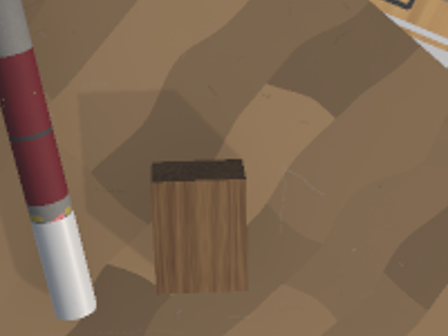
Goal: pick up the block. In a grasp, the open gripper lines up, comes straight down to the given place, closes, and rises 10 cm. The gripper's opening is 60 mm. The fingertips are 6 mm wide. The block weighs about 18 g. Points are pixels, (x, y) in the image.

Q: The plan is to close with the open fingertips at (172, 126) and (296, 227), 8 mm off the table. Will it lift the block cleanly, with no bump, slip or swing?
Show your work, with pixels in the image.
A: Way in: clear.
The fingers overlap it by 13 mm from their tips.
They meet a corner or a slope.
That's too steep for friction to hold.
Answer: No
